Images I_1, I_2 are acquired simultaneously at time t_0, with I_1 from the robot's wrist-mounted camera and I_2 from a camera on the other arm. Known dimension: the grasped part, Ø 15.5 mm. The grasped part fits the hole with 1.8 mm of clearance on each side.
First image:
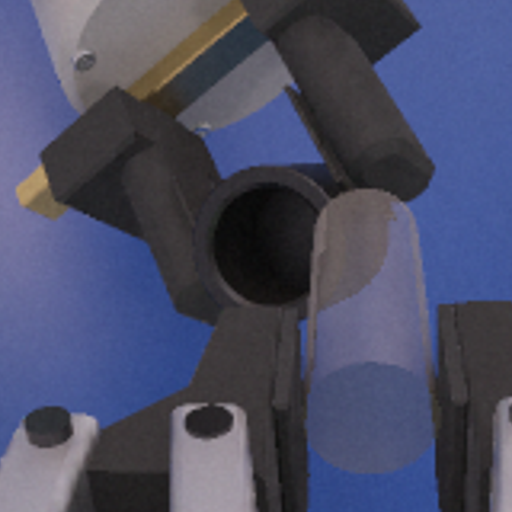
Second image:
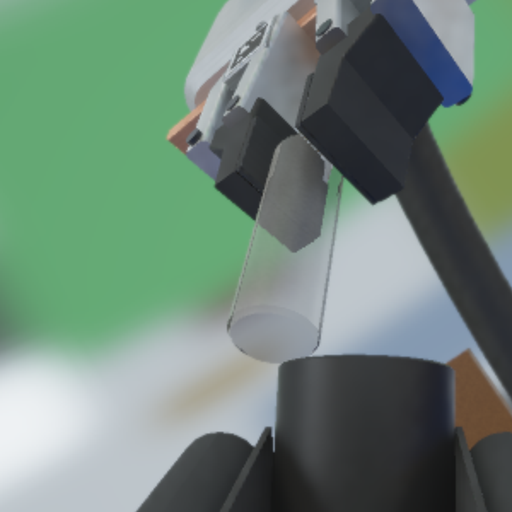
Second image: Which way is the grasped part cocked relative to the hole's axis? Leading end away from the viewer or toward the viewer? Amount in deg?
26° toward

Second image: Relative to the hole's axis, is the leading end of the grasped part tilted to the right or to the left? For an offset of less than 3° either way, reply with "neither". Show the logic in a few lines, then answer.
Leading end at (272, 339)
30 mm back along its center line: (298, 218)
If it were straight, that would be at (282, 173)
The difference has a component of 13.7 px to the right
At about 5.43 px/mm, that's 13.7 / 5.43 = 2.5 mm
Its back end leans asin(2.5 / 30) = 5° that way, so its leading end points to the left
So: Left

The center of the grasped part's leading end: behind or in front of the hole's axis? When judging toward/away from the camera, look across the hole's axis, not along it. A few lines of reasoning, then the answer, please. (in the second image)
The second image: leading end at (272, 339), hole at (367, 368)
The first image: leading end at (366, 233), hole at (266, 247)
Let g be the gap along the axis, d the offset away from the second image's camera, and s the offset to the right in the second image
s ≈ -14.9 mm
In the second image it looks 4.4 mm out along the axis: 0.99 g - 0.14 d - 0.01 s = 4.4
In the first image it looks 1.7 mm across the axis (down is positive): 0.87 d + 0.49 s = 1.7
Solving: g = 5.8 mm, d = 10.3 mm
So: Behind

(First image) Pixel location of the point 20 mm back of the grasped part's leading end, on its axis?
(367, 299)

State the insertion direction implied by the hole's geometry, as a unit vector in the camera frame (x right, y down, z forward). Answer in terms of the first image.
[0.24, -0.07, 0.97]

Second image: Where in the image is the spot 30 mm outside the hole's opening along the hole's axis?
(371, 183)

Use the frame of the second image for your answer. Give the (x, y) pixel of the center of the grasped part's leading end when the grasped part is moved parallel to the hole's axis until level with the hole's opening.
(270, 374)

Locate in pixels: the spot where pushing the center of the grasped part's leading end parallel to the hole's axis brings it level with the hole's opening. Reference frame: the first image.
(375, 230)
